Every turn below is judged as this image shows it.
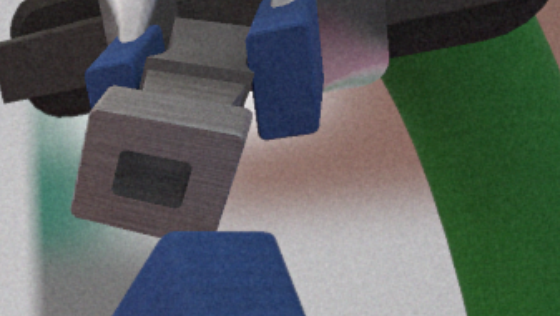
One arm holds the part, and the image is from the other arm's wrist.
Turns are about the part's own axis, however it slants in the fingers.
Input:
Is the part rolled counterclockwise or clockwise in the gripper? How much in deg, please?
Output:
clockwise, 22°
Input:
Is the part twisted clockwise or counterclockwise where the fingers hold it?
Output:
clockwise
